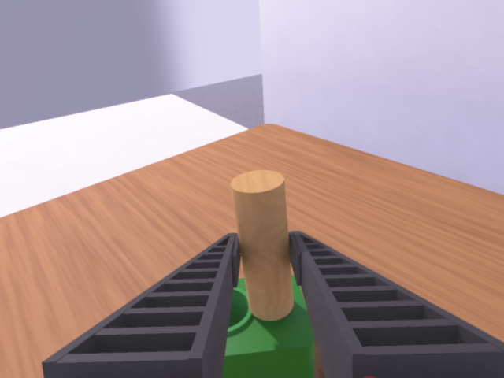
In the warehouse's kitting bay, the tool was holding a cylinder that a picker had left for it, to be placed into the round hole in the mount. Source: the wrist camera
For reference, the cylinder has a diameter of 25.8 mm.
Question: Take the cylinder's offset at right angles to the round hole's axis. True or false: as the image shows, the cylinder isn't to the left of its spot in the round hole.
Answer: True
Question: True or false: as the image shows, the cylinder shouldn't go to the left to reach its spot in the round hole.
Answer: False
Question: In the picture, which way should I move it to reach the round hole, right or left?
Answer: left
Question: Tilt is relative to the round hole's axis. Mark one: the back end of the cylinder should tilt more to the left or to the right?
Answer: right
